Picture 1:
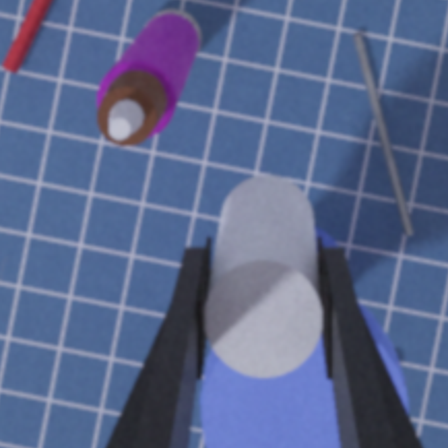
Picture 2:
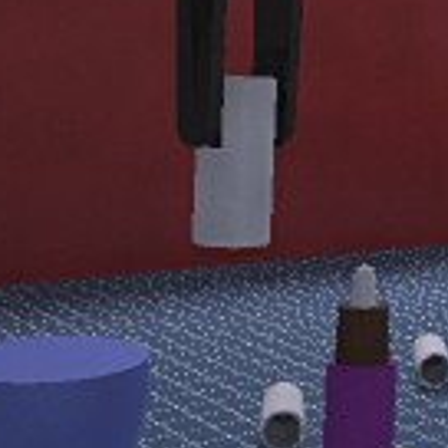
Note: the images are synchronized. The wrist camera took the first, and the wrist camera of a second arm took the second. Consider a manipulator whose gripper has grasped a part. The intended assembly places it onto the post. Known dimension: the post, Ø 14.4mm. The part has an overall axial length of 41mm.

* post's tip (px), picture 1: (119, 128)
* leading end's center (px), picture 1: (267, 220)
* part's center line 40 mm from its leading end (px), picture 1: (263, 317)
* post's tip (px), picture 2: (365, 267)
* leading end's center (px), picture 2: (231, 242)
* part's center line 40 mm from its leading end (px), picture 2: (238, 79)
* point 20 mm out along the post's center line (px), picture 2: (368, 190)
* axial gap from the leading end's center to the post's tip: 7.4 mm
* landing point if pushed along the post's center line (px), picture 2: (230, 272)
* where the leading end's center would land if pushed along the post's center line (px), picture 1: (267, 207)
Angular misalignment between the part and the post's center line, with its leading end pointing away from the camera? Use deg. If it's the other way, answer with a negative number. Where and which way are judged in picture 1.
-1
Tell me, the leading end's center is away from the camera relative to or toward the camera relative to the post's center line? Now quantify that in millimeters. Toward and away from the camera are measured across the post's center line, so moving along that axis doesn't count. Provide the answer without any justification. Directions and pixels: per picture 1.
away, 8.4 mm
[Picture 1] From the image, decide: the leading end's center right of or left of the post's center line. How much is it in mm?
right, 33.3 mm
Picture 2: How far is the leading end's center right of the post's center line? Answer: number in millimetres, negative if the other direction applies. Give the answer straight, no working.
-33.2
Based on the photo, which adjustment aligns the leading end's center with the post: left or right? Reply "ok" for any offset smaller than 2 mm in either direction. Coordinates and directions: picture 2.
right
